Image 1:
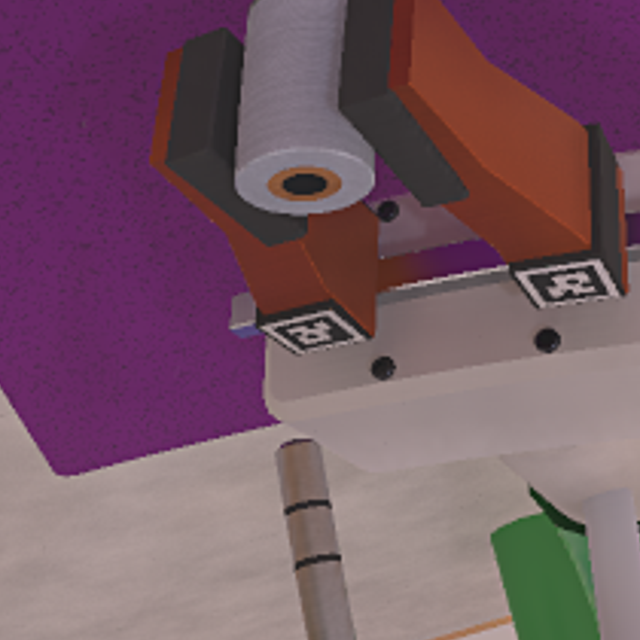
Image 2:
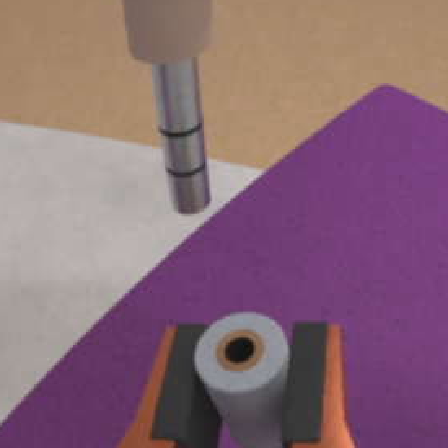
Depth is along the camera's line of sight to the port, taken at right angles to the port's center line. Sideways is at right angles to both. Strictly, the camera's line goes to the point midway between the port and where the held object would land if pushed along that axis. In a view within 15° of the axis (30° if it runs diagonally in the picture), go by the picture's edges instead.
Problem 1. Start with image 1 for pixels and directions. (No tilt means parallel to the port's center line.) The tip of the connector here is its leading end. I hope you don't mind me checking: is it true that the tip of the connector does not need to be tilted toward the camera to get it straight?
No
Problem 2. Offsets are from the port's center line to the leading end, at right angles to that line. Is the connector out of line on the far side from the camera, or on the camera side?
On the camera side, 1 mm.
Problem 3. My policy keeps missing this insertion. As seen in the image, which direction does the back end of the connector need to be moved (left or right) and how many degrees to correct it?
Left, 8 degrees
